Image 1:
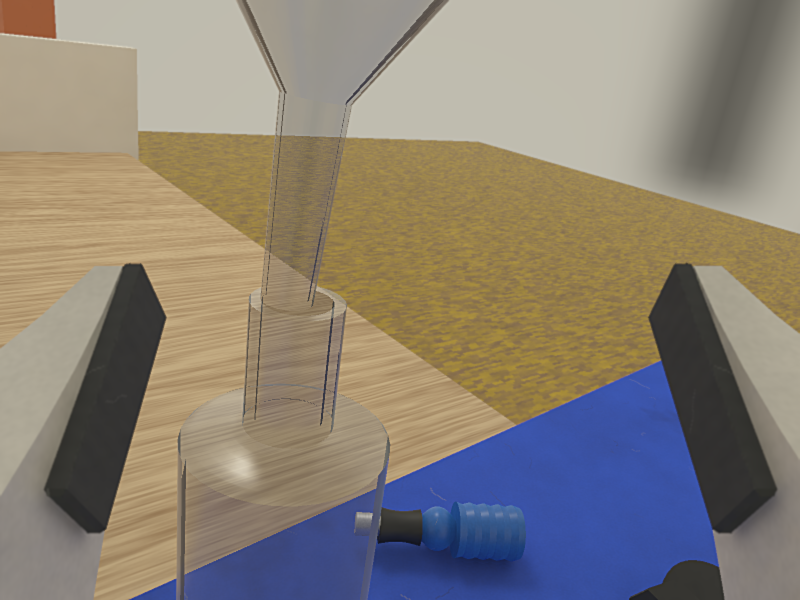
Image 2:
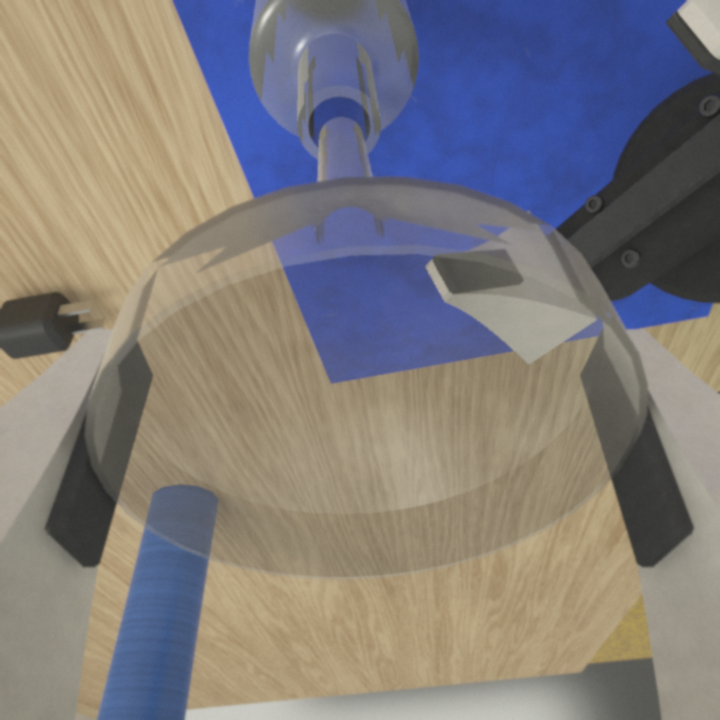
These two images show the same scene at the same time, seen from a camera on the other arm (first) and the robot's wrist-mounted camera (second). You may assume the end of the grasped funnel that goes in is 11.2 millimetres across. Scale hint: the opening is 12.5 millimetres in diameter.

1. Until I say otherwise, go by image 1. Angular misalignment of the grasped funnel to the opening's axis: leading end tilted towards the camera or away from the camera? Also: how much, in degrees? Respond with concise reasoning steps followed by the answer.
If it were straight, the grasped funnel would be seen about 67° from end-on
It's seen about 69° from end-on
Its rear end leans 69 - 67 = 2° away from the camera, so its leading end points towards the camera
Answer: towards, 2°
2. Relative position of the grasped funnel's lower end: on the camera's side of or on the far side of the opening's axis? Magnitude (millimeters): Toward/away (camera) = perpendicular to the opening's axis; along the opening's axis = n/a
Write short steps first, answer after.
Image 1: leading end at [286, 300], opening at [298, 301]
Image 2: leading end at [341, 139], opening at [339, 127]
Let g be the gap along the axis, d the offset away from image 1's camera, and s the offset to the right in image 1
s ≈ -1.9 mm
In image 1 it looks -0.1 mm out along the axis: 0.92 g + 0.38 d = -0.1
In image 2 it looks 0.2 mm across the axis (right is positive): -0.9 d + 0.43 s = 0.2
Solving: g = 0.4 mm, d = -1.1 mm
Answer: camera's side, 1.1 mm
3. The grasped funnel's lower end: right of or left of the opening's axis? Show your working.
Leading end at [286, 300], opening at [298, 301]
Gap along the axis ≈ 0.4 mm
Pushed straight in, it lands at [286, 302]
Its miss has a component of 11.5 px left
Scale that way ≈ 5.93 px/mm
Offset = 11.5 / 5.93 = 1.9 mm
Answer: left
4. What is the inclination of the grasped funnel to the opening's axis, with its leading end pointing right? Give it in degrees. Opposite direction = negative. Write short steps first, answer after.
Leading end at [286, 300]
30 mm back along its center line: [312, 121]
If it were straight, that would be at [300, 119]
The difference has a component of 12.0 px right
At about 6.61 px/mm, that's 12.0 / 6.61 = 1.8 mm
Its rear end leans asin(1.8 / 30) = 3° that way, so its leading end points left
Answer: -3
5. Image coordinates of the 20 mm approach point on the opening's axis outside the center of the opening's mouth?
[307, 186]
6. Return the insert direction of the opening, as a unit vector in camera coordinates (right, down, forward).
[-0.13, 0.92, 0.37]
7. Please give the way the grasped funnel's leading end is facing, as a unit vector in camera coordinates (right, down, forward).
[-0.19, 0.92, 0.33]
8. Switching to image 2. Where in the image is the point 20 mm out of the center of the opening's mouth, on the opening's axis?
[343, 184]
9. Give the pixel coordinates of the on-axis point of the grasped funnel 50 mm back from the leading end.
[355, 298]
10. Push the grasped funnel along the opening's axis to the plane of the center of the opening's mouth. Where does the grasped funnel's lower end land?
[341, 137]
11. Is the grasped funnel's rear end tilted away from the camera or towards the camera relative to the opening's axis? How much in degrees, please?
towards, 4°
